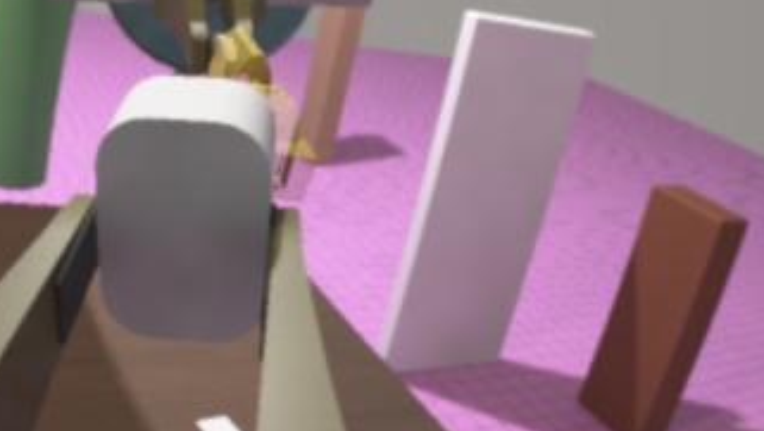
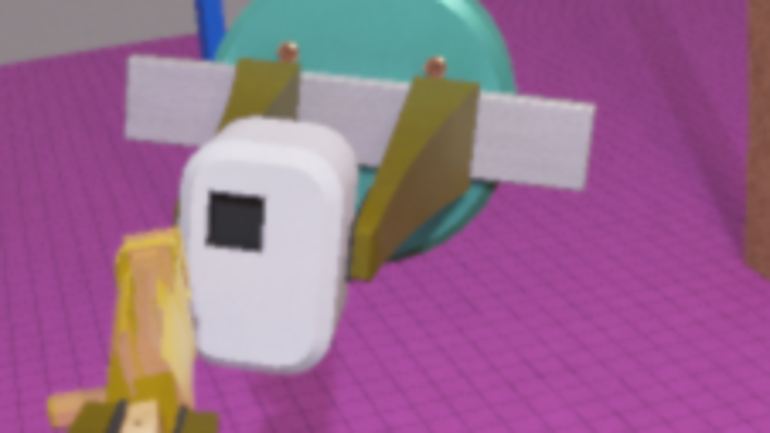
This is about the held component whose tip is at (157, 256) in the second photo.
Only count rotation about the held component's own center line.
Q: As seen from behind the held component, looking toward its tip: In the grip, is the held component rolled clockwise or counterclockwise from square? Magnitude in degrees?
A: counterclockwise, 12°

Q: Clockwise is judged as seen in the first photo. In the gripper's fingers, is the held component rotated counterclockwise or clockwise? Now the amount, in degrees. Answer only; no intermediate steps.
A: clockwise, 12°

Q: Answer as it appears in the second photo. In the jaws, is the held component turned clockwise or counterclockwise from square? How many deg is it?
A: counterclockwise, 12°

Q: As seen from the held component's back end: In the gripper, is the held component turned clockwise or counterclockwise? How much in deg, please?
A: counterclockwise, 12°
